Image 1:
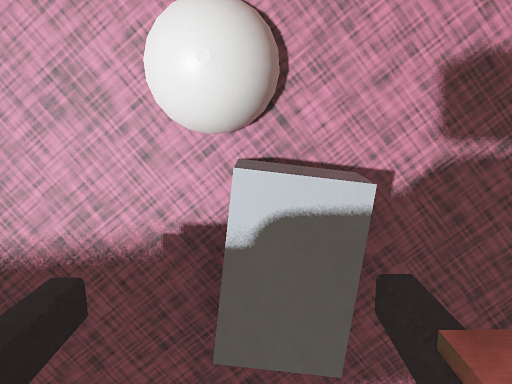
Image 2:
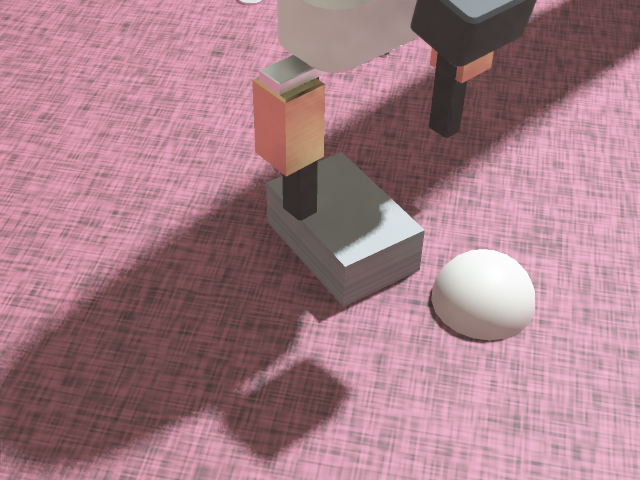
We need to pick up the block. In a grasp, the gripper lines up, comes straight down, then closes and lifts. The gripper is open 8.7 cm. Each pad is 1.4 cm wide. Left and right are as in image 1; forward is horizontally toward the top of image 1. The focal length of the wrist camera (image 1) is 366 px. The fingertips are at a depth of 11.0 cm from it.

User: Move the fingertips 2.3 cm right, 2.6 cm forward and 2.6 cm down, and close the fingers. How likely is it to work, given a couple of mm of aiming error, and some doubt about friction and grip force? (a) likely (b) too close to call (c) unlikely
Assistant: a

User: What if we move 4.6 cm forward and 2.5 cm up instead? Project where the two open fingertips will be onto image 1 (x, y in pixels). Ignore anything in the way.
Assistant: (11, 153) and (426, 146)
